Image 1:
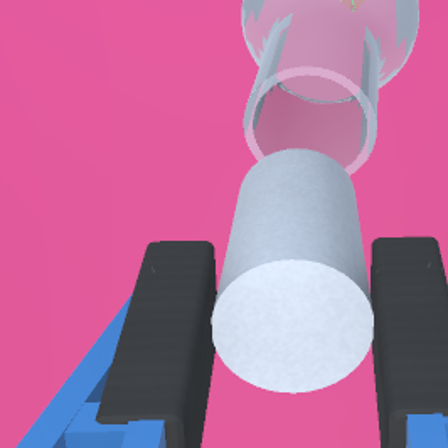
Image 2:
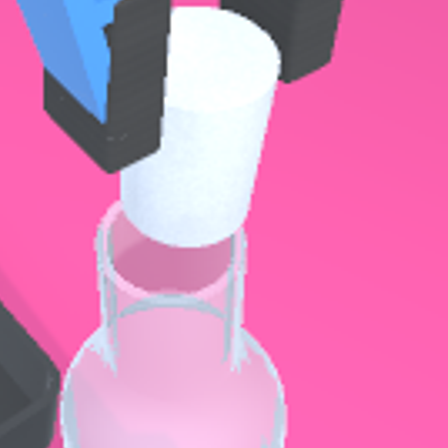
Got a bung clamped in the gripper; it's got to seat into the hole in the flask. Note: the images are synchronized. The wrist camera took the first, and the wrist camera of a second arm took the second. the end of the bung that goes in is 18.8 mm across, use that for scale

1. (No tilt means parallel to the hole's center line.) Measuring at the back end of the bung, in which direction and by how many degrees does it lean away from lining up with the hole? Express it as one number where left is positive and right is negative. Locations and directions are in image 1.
-5°

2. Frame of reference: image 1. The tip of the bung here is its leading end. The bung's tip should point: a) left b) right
b

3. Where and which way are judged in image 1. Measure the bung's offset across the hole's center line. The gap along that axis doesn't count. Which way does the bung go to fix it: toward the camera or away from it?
Toward the camera, 4.0 mm.

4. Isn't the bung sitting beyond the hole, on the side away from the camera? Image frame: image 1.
Yes
